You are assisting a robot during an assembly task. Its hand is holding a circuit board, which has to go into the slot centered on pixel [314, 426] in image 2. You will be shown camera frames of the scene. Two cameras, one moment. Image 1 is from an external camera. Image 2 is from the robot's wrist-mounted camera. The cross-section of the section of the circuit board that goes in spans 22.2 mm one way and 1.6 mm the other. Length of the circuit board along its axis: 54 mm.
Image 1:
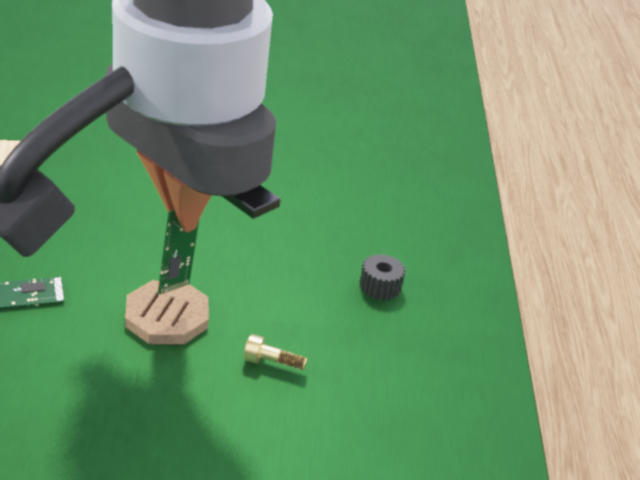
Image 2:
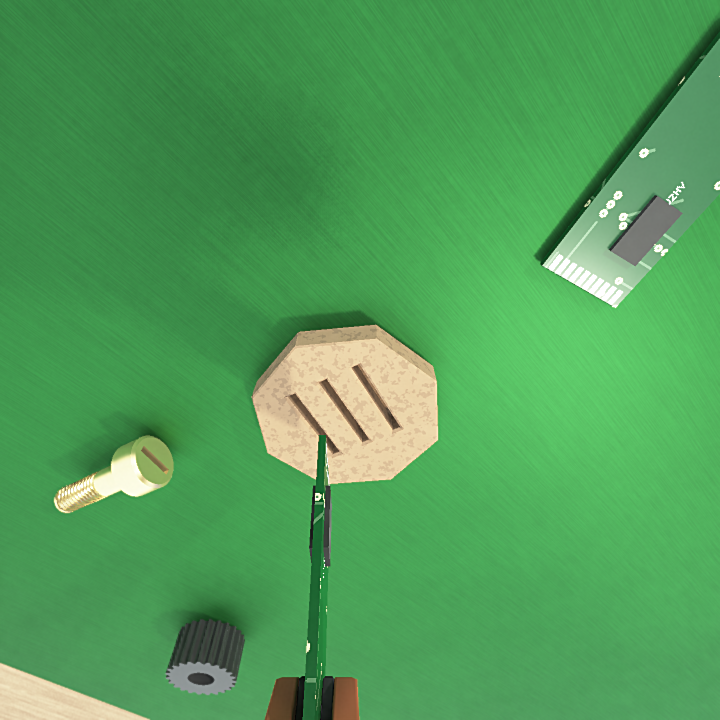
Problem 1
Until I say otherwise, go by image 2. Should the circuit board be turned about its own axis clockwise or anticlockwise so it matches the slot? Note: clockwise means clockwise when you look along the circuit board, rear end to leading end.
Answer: Anticlockwise

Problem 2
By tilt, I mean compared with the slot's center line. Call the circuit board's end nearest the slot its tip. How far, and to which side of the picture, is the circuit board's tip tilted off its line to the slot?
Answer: 3° to the left

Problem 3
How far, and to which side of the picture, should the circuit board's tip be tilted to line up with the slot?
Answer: 3° to the right

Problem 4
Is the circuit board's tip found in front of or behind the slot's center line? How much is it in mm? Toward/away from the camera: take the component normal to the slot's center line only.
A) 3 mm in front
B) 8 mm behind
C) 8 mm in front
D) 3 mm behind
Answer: A

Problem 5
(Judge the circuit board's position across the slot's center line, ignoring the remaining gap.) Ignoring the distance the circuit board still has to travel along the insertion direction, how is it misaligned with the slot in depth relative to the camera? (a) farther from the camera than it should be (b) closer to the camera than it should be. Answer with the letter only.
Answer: b

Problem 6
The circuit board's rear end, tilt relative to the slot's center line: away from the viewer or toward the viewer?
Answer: Away

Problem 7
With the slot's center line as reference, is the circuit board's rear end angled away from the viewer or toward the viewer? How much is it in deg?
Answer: Away, 8°

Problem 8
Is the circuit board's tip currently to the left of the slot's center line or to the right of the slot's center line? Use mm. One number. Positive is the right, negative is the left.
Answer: 4

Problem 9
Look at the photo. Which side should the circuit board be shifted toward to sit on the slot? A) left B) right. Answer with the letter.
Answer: A
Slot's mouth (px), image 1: (180, 313)
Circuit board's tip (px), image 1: (173, 289)
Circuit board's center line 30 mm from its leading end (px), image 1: (179, 244)
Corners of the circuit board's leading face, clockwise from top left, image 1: (157, 294), (187, 283), (189, 284), (158, 295)
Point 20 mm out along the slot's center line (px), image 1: (181, 286)
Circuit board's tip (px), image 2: (324, 465)
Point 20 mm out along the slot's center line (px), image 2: (306, 484)
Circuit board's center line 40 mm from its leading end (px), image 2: (316, 665)
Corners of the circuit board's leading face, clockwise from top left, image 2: (318, 434), (326, 434), (330, 493), (323, 493)
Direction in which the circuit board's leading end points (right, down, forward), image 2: [-0.03, -0.64, 0.77]
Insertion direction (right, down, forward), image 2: [0.00, -0.52, 0.85]
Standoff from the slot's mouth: 16 mm
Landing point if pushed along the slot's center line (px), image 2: (329, 419)
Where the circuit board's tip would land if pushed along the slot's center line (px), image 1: (172, 311)

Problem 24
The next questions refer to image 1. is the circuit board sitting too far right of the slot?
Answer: no

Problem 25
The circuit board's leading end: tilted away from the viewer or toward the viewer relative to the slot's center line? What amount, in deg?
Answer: Toward, 6°

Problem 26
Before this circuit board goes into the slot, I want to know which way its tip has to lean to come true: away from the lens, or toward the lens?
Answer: Away from the lens
